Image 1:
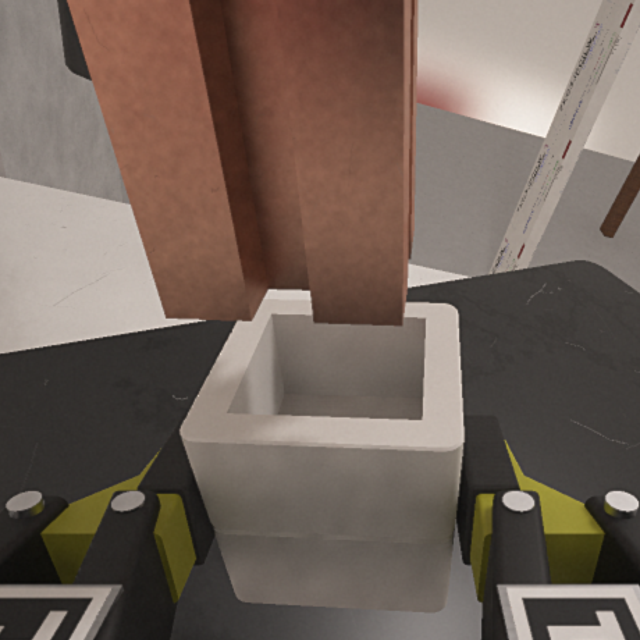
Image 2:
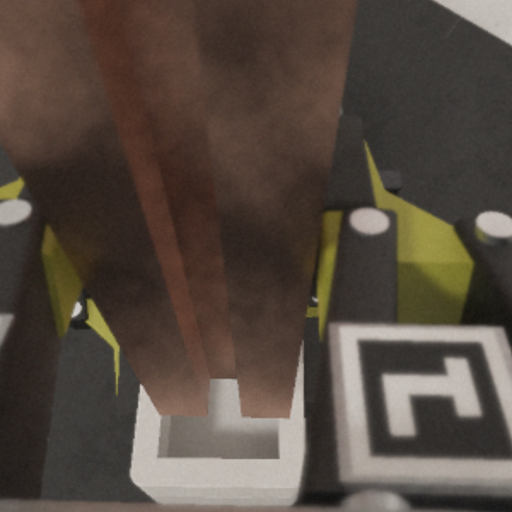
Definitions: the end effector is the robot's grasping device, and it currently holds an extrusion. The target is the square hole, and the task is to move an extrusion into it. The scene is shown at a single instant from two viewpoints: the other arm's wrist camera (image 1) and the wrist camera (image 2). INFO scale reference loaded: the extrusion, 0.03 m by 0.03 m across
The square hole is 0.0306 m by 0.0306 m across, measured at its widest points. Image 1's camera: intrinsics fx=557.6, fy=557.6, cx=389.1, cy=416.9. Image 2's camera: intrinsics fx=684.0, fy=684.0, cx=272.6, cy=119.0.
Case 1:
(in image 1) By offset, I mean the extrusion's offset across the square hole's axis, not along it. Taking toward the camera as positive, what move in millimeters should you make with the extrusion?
-5.0 mm
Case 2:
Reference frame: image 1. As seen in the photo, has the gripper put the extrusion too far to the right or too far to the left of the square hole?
It has put it too far to the left.
